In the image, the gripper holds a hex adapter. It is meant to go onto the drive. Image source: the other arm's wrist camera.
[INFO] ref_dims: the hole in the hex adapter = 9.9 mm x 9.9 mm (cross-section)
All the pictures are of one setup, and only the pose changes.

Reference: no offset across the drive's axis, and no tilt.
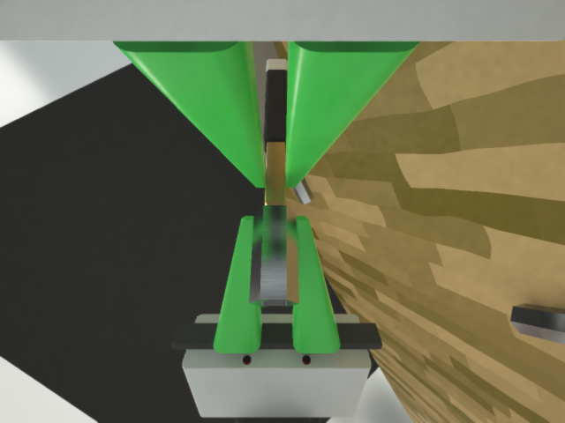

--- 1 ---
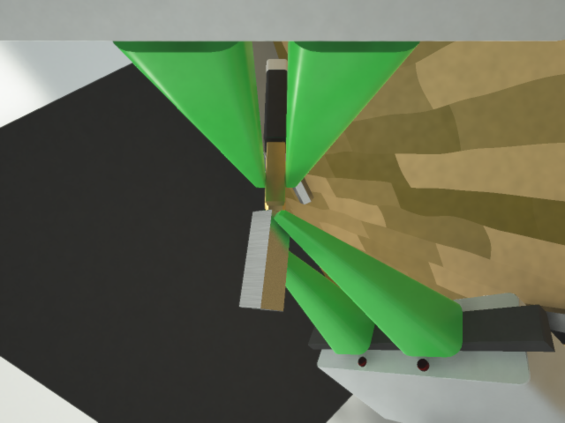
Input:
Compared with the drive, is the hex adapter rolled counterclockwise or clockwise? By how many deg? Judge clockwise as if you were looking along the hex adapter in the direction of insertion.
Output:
Counterclockwise, 29 degrees
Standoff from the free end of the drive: 4 mm

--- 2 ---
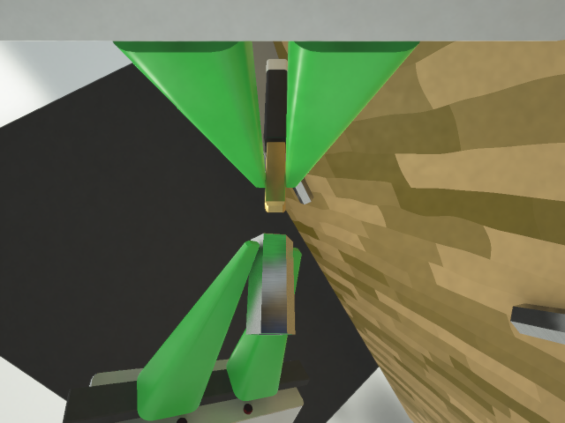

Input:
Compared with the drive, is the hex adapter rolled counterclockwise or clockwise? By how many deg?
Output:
Clockwise, 10 degrees
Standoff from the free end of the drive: 13 mm

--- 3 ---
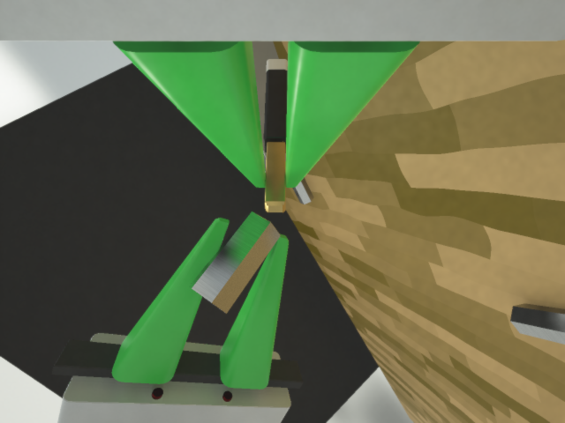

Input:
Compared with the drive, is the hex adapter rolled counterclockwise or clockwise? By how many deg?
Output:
Counterclockwise, 1 degree
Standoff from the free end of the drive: 7 mm

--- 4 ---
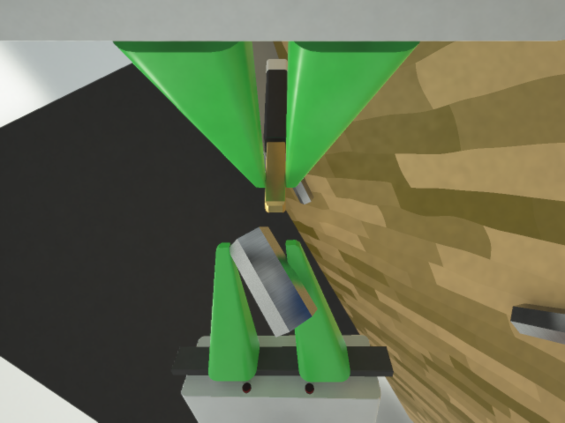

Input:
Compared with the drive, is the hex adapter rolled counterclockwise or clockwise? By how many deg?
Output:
Clockwise, 4 degrees
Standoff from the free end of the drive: 15 mm

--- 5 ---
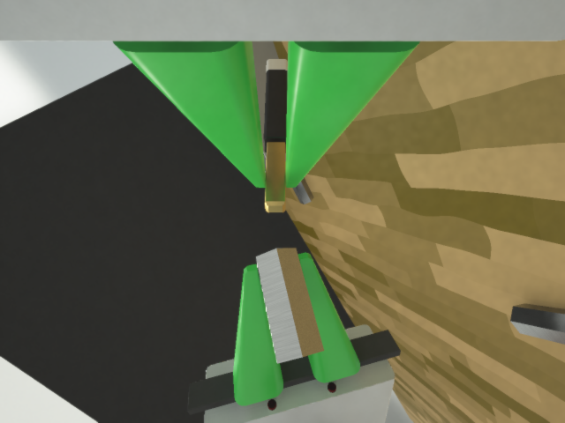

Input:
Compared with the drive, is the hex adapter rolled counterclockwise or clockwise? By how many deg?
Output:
Counterclockwise, 28 degrees
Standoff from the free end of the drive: 22 mm

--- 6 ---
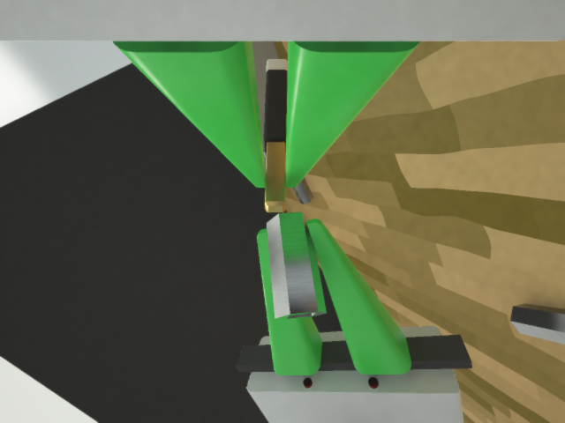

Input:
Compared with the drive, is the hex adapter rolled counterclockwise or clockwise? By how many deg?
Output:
Clockwise, 4 degrees
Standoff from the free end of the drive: 7 mm

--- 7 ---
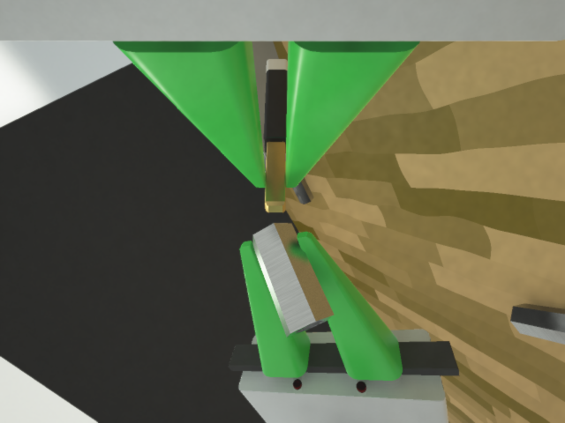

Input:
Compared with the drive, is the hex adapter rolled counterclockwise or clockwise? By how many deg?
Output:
Counterclockwise, 23 degrees
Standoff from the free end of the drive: 14 mm
